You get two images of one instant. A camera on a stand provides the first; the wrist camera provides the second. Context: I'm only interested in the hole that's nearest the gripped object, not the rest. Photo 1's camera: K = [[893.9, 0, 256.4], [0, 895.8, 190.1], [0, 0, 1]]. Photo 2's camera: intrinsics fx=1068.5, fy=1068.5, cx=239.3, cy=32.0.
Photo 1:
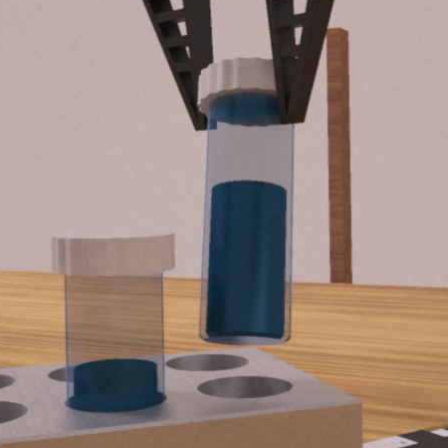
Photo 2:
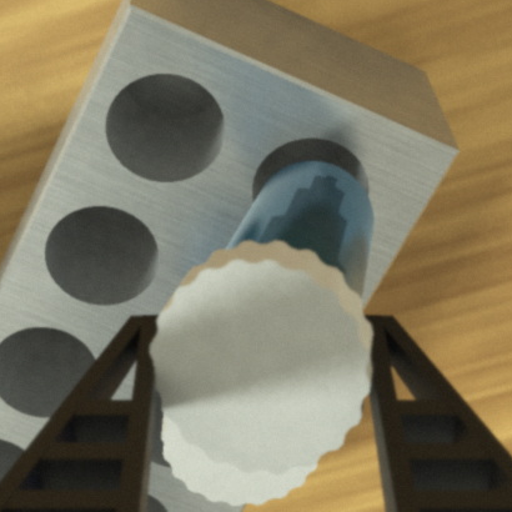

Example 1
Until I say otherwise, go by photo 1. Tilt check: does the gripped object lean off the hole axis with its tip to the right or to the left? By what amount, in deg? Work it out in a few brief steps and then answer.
Tip at (244, 341)
50 mm back along its center line: (250, 154)
If it were straight, that would be at (241, 144)
The difference has a component of 8.9 px to the right
At about 3.81 px/mm, that's 8.9 / 3.81 = 2.3 mm
Its tail end leans asin(2.3 / 50) = 3° that way, so its tip points to the left
Final answer: Left, 3°
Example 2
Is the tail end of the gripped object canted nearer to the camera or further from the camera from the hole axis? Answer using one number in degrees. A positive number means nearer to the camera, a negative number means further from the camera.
-17
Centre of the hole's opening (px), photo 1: (245, 386)
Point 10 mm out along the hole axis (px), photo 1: (244, 347)
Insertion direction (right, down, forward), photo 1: [0.02, 1.00, 0.01]
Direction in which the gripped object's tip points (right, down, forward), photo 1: [-0.03, 0.96, -0.27]
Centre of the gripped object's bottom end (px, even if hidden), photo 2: (314, 218)
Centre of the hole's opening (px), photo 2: (310, 191)
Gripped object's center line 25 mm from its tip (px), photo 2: (299, 257)
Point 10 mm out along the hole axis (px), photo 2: (313, 215)
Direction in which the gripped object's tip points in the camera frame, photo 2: [0.17, -0.10, 0.98]
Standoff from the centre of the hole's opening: 11.6 mm
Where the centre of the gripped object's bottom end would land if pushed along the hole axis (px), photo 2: (310, 190)
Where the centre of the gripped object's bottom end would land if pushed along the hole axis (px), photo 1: (245, 386)
